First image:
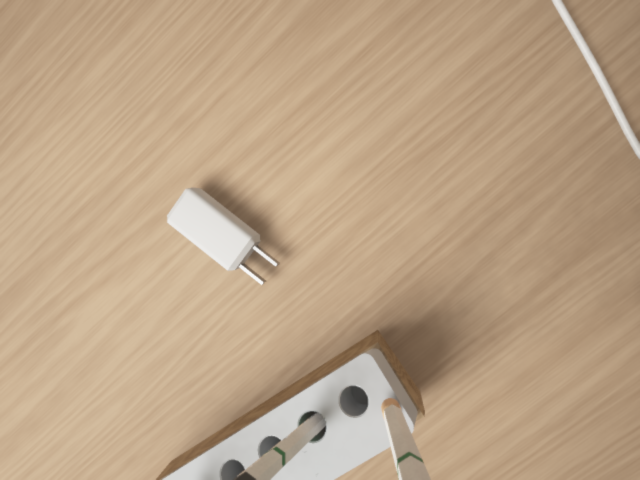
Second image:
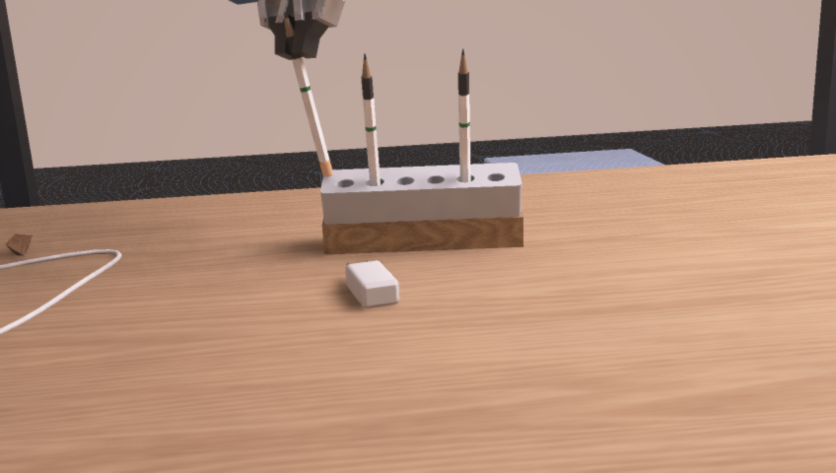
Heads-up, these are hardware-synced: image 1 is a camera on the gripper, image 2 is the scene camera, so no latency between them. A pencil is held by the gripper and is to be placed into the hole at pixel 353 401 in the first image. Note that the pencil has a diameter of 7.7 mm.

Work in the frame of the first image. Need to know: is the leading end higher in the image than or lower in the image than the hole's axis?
lower

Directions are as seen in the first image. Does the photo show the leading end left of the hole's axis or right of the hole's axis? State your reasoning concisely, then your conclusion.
Leading end at (390, 407), hole at (353, 401)
Gap along the axis ≈ 2.1 mm
Pushed straight in, it lands at (390, 406)
Its miss has a component of 37.1 px right
Scale that way ≈ 2.34 px/mm
Offset = 37.1 / 2.34 = 15.9 mm
So: right

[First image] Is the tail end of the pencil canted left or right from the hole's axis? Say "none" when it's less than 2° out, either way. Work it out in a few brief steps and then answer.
Leading end at (390, 407)
50 mm back along its center line: (403, 447)
If it were straight, that would be at (370, 443)
The difference has a component of 32.6 px right
At about 3.34 px/mm, that's 32.6 / 3.34 = 9.8 mm
Its tail end leans asin(9.8 / 50) = 11° that way, so its leading end points left
So: right

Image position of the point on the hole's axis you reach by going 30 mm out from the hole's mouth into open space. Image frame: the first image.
(337, 417)

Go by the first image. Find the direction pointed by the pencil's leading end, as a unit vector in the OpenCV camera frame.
[0.09, 0.15, 0.98]

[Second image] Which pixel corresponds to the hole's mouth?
(344, 183)

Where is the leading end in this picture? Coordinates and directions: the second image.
(328, 175)

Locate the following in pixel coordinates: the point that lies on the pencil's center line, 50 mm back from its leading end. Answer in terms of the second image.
(311, 111)

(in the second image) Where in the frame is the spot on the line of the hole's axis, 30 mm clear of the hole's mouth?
(341, 146)

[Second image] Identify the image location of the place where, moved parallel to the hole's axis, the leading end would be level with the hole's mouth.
(328, 178)
